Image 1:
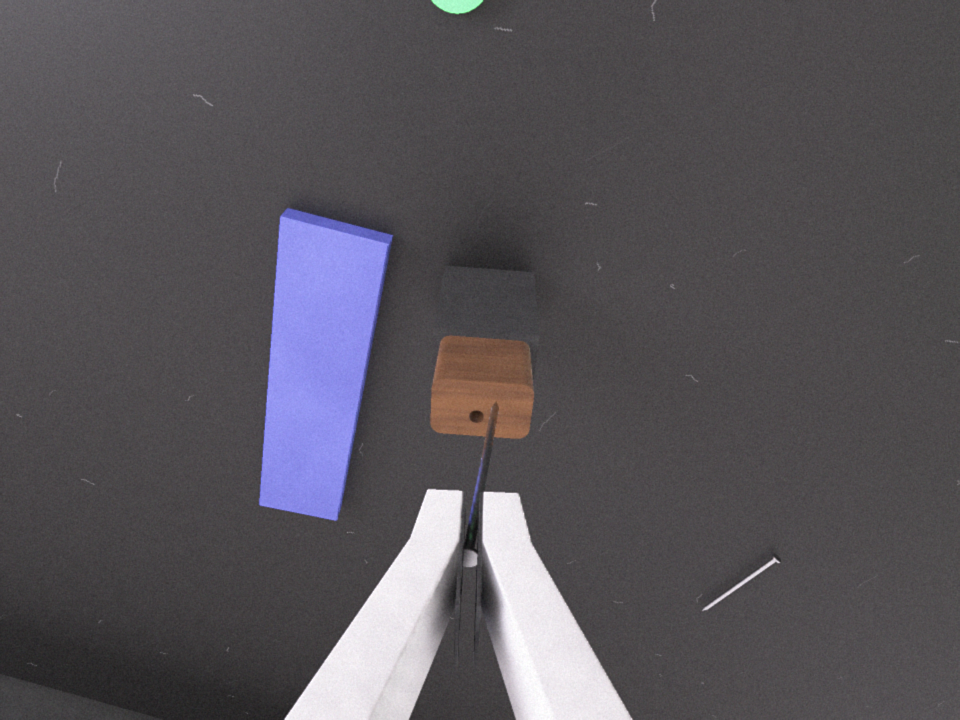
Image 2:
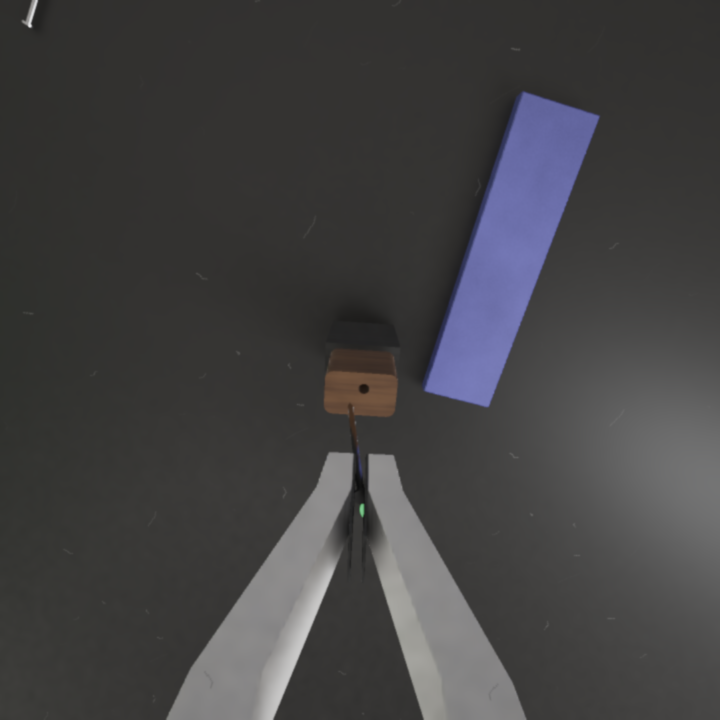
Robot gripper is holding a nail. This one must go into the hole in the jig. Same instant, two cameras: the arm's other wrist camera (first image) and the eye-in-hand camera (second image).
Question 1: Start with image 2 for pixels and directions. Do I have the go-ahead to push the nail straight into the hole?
No. Tilt the nail's tail end 5.5° left, pivoting on its tip. Shift the nail 6 mm right and 7 mm closer to the camera. Then guide it straight in.
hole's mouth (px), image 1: (476, 416)
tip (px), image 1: (496, 401)
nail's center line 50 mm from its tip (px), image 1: (475, 513)
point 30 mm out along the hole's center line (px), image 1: (472, 478)
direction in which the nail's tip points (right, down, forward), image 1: [0.13, -0.49, 0.86]
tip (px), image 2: (349, 402)
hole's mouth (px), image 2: (363, 388)
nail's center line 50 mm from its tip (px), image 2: (358, 469)
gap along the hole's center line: 1 mm
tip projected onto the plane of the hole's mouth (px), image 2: (349, 401)
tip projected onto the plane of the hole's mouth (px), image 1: (496, 400)
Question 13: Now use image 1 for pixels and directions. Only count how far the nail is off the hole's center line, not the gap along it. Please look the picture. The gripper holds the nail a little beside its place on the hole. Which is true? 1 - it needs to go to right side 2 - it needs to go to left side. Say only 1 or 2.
2
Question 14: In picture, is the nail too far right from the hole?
Yes
